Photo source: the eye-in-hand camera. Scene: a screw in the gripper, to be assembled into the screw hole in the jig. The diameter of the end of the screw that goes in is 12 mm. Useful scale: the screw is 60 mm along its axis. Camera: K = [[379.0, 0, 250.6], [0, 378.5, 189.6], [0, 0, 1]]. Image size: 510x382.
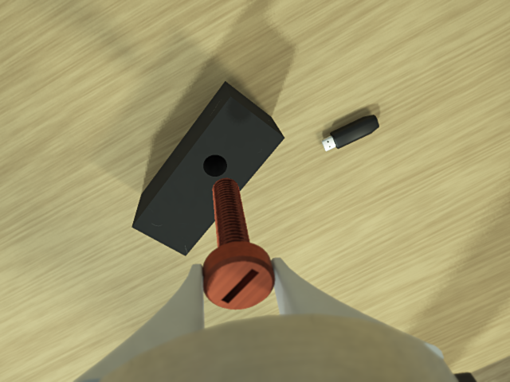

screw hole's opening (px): [215, 165]
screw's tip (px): [225, 188]
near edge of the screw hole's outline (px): [213, 154]
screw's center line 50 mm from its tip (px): [236, 264]
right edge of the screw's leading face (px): [238, 187]
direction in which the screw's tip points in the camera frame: [-0.13, -0.51, 0.85]
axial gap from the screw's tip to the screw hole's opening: 27.9 mm
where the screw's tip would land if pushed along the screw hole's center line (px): [222, 164]
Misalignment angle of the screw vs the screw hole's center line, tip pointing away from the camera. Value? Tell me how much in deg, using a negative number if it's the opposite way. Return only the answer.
-4
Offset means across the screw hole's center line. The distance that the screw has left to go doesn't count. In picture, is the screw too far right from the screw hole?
Yes
